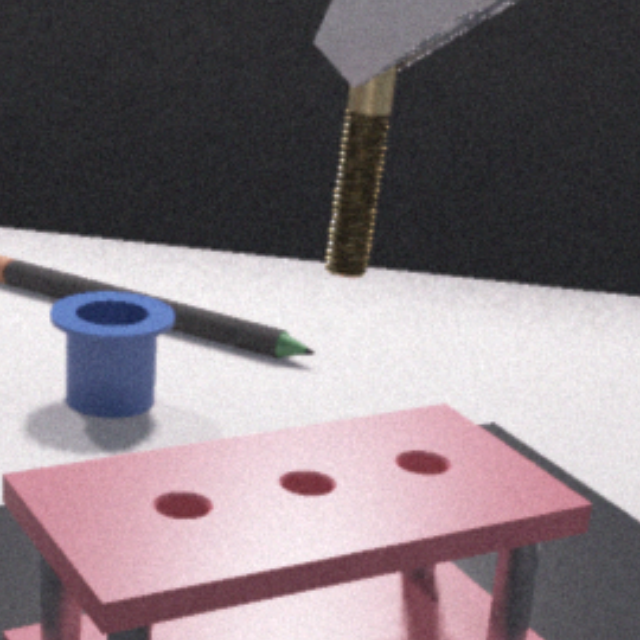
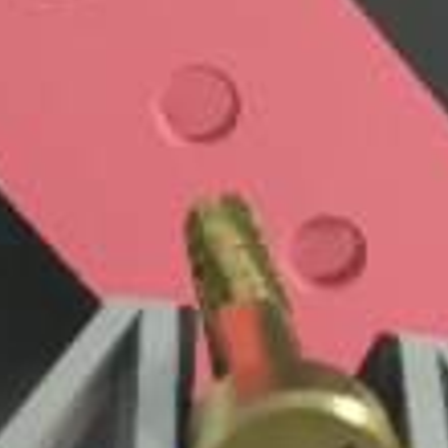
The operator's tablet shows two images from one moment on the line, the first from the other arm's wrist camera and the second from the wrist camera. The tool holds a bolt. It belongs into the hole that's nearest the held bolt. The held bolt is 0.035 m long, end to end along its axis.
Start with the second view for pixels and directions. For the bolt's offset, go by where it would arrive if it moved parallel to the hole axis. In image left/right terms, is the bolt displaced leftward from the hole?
No

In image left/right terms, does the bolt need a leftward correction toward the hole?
Yes

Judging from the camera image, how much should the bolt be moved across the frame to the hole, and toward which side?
0.8 mm toward the left

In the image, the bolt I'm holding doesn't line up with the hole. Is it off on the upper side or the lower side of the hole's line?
lower

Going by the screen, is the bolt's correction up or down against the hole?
The correction is up on the screen.

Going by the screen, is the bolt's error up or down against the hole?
The error is down on the screen.

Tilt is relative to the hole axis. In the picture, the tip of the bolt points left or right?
left

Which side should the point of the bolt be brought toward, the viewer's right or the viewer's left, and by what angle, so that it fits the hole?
The viewer's right, 3°

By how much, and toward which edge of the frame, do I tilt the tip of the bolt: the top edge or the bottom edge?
2° toward the bottom edge

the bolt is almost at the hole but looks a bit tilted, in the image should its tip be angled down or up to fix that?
its tip should be angled down.

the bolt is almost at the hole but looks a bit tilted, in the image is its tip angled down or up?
its tip is angled up.
